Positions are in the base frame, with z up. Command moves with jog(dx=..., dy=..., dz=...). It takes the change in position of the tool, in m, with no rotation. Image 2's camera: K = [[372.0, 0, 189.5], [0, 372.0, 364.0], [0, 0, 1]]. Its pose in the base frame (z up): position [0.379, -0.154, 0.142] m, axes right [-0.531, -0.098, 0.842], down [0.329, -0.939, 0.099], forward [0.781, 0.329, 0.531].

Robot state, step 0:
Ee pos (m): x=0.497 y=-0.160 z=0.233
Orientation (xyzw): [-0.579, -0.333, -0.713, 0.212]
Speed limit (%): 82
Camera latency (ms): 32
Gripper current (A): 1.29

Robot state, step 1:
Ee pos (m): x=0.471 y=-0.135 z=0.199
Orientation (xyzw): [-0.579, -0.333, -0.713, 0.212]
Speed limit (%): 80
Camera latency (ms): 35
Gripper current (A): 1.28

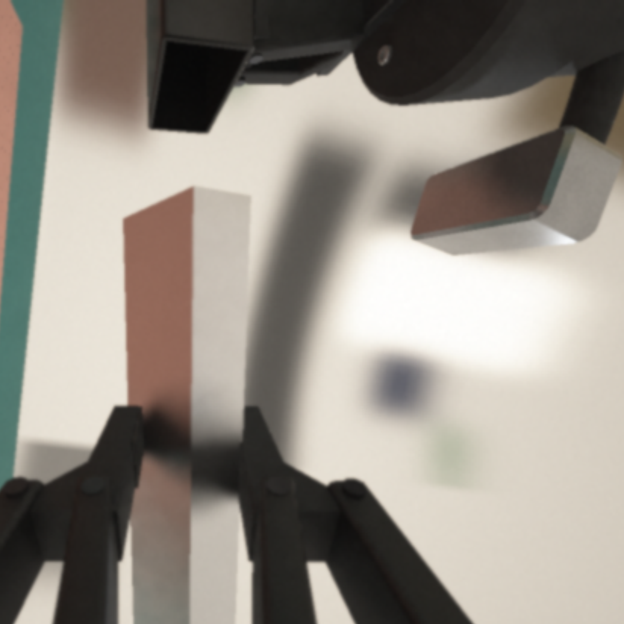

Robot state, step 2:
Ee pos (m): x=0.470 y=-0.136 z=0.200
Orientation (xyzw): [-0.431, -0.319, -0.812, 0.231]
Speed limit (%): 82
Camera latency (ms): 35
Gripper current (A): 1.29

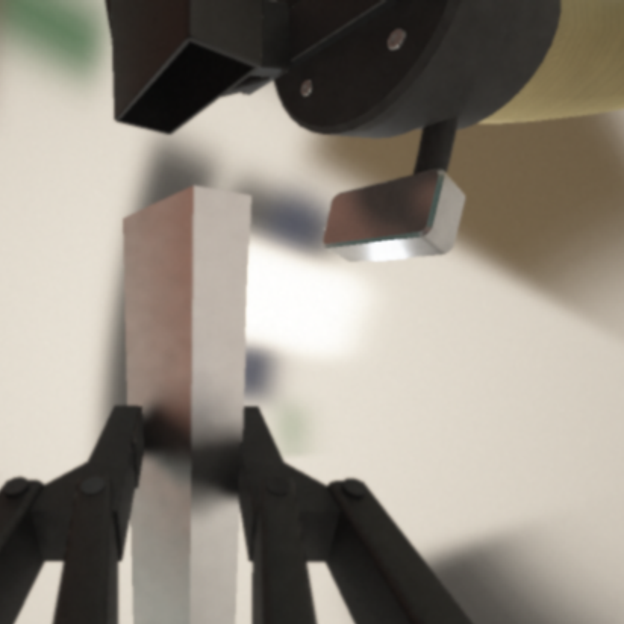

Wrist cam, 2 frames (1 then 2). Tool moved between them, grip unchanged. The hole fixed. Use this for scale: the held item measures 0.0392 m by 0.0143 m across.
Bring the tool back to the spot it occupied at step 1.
jog(dx=0.001, dy=0.001, dz=-0.001)
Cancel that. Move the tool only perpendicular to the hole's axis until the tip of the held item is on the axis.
jog(dx=0.007, dy=0.005, dz=0.004)
